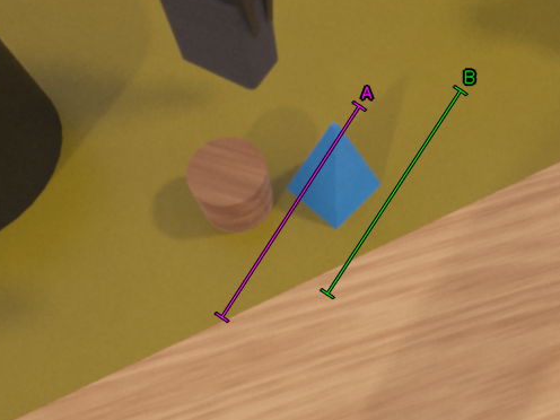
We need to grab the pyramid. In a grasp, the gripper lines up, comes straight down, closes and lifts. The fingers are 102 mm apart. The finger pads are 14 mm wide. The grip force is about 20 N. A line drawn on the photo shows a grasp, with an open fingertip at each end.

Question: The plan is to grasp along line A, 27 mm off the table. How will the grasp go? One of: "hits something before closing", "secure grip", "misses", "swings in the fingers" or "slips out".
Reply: secure grip
